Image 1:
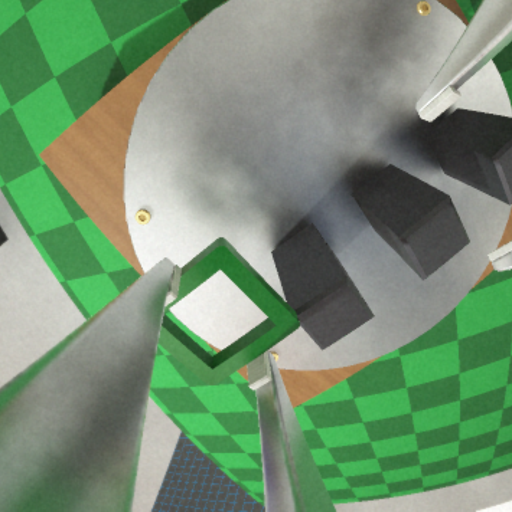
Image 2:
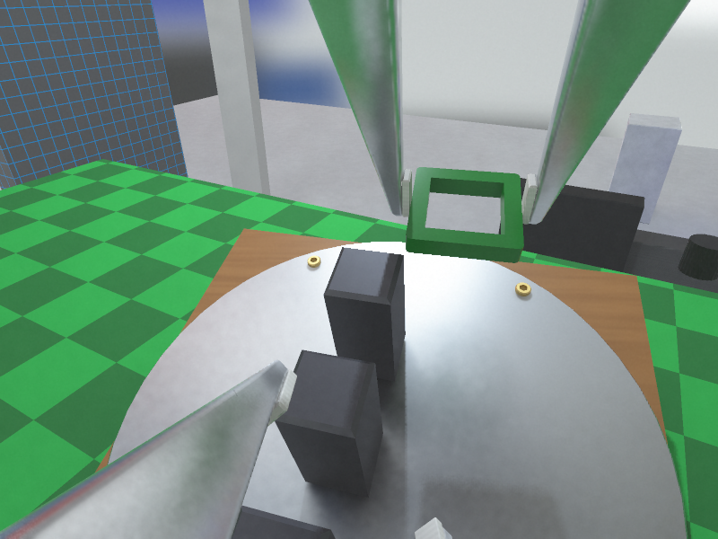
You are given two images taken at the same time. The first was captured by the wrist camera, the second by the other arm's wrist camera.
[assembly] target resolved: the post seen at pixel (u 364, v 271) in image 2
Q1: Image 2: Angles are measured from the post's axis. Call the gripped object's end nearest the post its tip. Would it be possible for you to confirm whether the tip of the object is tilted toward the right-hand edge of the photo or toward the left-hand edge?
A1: It is tilted toward the left-hand edge.

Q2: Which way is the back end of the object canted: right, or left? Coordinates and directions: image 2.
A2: It's canted right.

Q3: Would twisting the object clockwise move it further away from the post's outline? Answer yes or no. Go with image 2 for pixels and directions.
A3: No

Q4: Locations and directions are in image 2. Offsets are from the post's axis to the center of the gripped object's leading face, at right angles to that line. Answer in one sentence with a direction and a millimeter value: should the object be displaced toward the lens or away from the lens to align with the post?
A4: It should be displaced 21.0 mm toward the lens.

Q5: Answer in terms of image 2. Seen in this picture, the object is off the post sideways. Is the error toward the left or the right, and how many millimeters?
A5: Toward the right, 30.9 mm

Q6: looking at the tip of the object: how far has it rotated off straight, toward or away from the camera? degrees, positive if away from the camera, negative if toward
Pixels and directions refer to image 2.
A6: +3°

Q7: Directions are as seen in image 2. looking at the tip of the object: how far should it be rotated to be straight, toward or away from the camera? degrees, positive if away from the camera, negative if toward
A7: -3°

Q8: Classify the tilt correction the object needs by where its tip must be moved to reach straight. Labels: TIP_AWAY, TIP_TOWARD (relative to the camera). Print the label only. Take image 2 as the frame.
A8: TIP_TOWARD
